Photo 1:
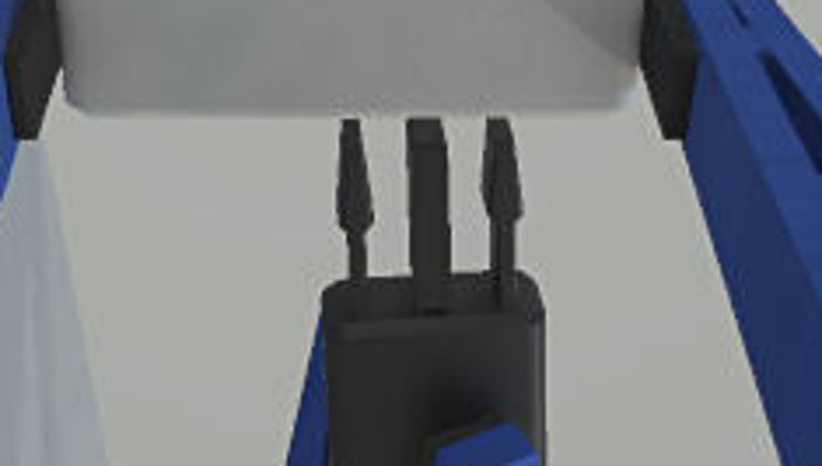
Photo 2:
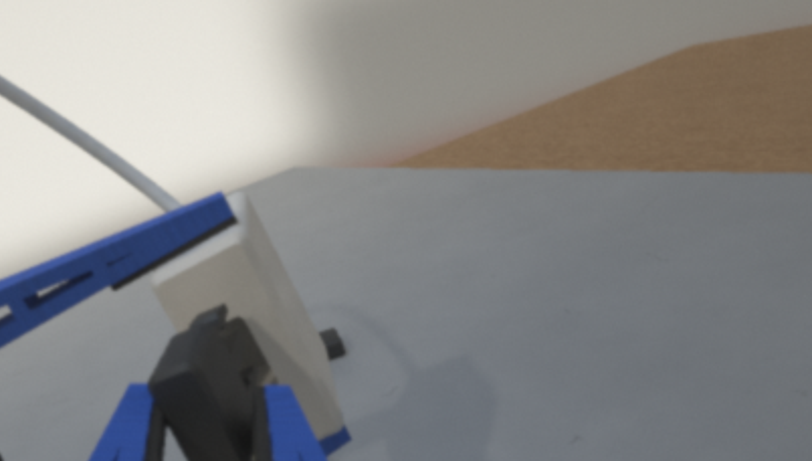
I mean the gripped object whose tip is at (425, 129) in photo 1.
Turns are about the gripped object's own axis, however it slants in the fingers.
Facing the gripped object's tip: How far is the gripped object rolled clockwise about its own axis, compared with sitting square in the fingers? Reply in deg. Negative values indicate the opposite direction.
27
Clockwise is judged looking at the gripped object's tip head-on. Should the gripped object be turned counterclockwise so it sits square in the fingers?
yes
